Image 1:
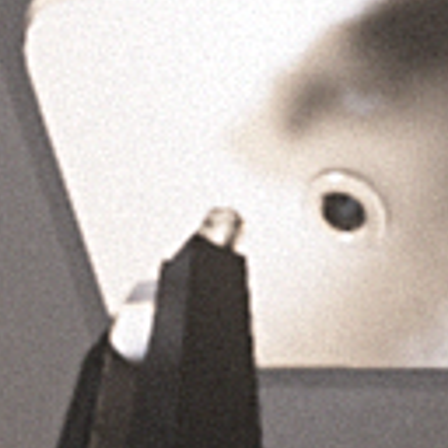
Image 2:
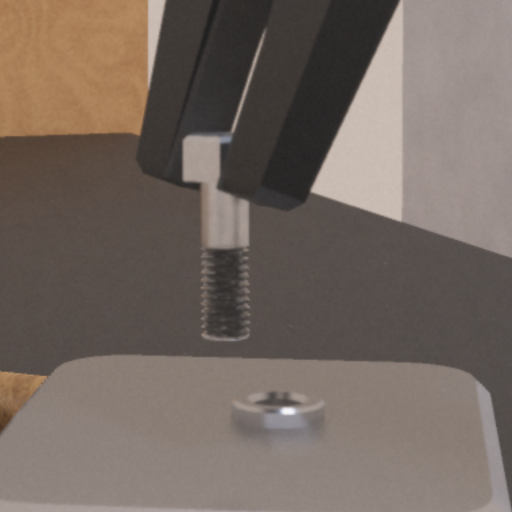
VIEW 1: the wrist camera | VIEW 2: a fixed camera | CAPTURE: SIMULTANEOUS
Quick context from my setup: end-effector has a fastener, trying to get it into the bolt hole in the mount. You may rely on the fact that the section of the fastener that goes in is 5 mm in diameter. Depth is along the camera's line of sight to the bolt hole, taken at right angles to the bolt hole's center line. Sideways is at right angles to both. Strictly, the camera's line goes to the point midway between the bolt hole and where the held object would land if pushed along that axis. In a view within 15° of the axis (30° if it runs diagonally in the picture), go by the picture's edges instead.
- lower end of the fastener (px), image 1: (227, 223)
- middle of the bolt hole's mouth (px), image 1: (340, 216)
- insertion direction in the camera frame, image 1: [0.33, -0.37, 0.87]
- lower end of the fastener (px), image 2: (225, 337)
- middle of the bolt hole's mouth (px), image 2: (278, 398)
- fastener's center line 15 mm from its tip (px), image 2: (224, 188)
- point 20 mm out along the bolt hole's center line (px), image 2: (278, 210)
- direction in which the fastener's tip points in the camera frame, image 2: [0.01, 1.00, 0.02]
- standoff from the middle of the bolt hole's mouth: 8.3 mm
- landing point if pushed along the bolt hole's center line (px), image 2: (225, 418)
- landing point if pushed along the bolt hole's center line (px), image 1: (255, 181)
